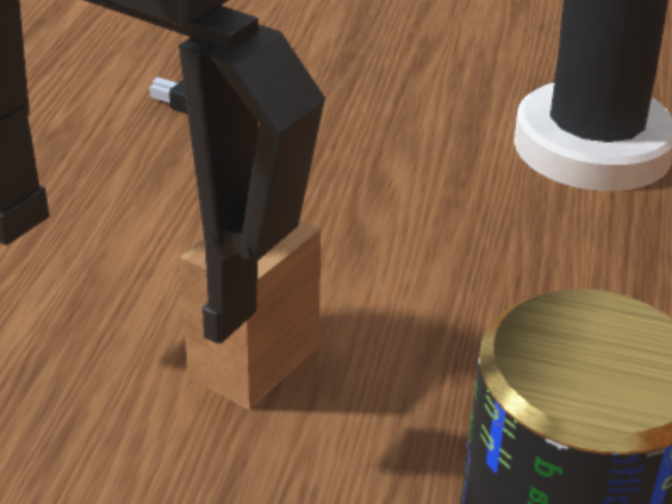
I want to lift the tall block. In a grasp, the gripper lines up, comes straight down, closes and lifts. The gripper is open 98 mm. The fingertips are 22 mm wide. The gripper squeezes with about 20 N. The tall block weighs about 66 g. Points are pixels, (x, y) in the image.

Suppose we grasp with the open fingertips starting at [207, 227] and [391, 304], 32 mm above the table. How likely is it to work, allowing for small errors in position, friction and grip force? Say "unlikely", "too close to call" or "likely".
too close to call
